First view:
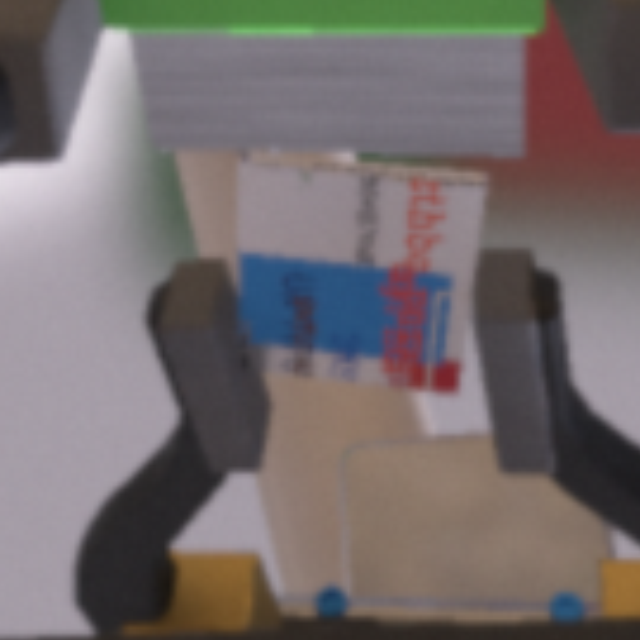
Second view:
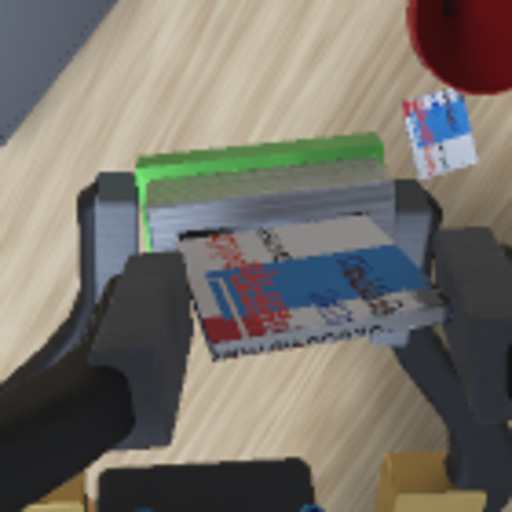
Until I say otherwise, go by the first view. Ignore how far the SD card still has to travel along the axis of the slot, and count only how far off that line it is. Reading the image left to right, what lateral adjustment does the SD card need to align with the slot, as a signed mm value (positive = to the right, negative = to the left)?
-1 mm
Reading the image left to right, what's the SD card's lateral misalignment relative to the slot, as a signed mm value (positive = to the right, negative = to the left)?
+1 mm
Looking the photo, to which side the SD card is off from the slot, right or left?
Right
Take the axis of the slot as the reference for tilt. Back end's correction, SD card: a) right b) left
a
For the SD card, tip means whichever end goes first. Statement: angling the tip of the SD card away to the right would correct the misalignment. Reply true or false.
false
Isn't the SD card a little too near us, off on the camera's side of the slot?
No
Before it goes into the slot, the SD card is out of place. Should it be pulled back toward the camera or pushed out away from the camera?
Pulled back
